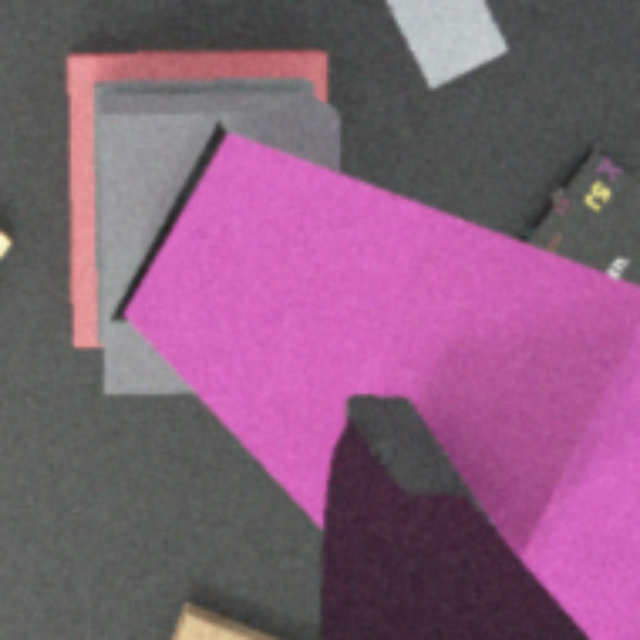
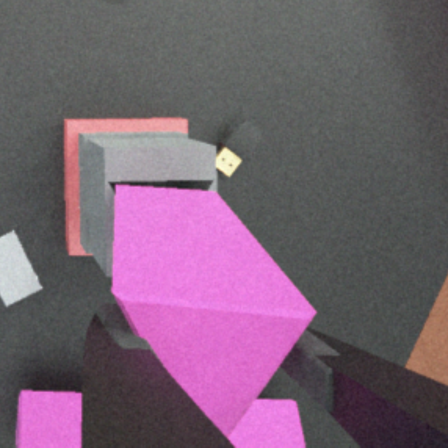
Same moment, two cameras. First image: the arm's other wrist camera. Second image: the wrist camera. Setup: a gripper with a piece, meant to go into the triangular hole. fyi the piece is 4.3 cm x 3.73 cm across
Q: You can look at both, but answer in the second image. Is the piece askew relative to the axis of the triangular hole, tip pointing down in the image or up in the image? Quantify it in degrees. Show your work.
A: Tip at x=163, y=215
50 mm back along its center line: x=172, y=243
If it were straight, that would be at x=202, y=243
The difference has a component of 0.8 px down in the image
At about 2.69 px/mm, that's 0.8 / 2.69 = 0.3 mm
Its rear end leans asin(0.3 / 50) = 0° that way
So: 0°

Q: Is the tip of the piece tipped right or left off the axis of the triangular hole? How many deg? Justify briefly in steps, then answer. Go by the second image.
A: Tip at x=163, y=215
50 mm back along its center line: x=172, y=243
If it were straight, that would be at x=202, y=243
The difference has a component of 28.3 px left
At about 2.68 px/mm, that's 28.3 / 2.68 = 10.6 mm
Its rear end leans asin(10.6 / 50) = 12° that way, so its tip points right
So: 12° right

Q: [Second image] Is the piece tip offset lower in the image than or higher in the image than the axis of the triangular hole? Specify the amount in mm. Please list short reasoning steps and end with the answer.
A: Tip at x=163, y=215, triangular hole at x=161, y=211
Gap along the axis ≈ 4.1 mm
Pushed straight in, it lands at x=161, y=213
Its miss has a component of 2.2 px down in the image
Scale that way ≈ 2.19 px/mm
Offset = 2.2 / 2.19 = 1.0 mm
So: 1.0 mm lower

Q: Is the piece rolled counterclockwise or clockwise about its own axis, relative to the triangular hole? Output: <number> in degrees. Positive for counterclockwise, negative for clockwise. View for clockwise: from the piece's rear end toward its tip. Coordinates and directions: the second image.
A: -3
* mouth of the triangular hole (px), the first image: x=222, y=252
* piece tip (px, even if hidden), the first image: x=224, y=251
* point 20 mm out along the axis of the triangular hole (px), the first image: x=230, y=273
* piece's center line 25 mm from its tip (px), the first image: x=262, y=277
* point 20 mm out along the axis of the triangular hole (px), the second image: x=174, y=220
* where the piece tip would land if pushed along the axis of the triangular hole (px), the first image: x=222, y=247
